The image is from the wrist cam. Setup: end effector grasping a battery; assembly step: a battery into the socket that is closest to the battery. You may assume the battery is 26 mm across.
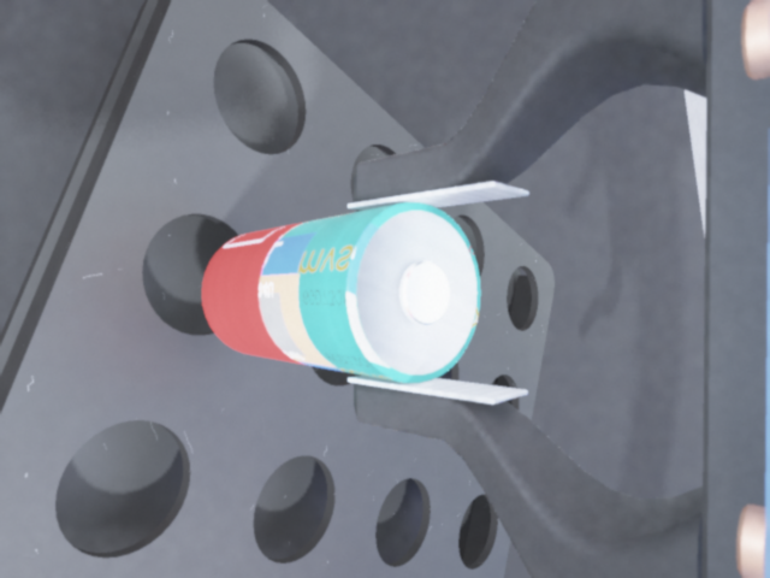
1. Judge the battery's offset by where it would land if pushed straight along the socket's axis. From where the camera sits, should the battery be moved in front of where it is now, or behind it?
in front
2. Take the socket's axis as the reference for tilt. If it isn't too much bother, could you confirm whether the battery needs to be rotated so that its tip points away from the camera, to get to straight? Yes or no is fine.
No
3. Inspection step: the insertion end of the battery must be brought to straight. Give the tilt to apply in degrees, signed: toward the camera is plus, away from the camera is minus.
9°
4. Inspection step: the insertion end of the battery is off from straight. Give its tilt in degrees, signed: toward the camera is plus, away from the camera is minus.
-9°
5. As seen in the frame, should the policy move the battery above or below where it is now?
Above
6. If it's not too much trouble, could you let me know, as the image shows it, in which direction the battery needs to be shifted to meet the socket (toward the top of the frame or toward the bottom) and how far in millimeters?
Toward the top of the frame, 4.3 mm
